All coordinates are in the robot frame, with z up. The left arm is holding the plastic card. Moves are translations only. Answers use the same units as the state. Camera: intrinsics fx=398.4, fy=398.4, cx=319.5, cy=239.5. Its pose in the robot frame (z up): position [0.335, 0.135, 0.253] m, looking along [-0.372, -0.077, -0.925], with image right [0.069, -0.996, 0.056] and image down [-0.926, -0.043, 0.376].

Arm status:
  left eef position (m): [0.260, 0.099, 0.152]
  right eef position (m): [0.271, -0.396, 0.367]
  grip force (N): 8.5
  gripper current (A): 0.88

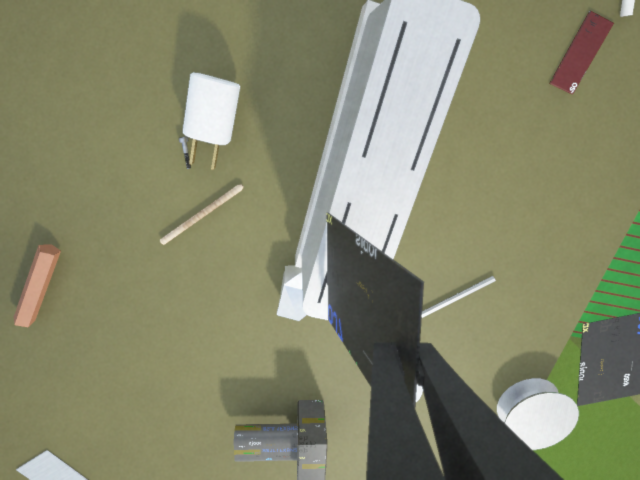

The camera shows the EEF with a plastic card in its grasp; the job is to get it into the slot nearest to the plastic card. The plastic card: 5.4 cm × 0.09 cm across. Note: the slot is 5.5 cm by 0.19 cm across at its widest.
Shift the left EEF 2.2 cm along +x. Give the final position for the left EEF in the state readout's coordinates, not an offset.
[0.282, 0.099, 0.152]
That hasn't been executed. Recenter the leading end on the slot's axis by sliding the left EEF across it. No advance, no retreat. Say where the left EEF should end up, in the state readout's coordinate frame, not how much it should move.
[0.265, 0.096, 0.152]
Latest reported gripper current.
0.88 A
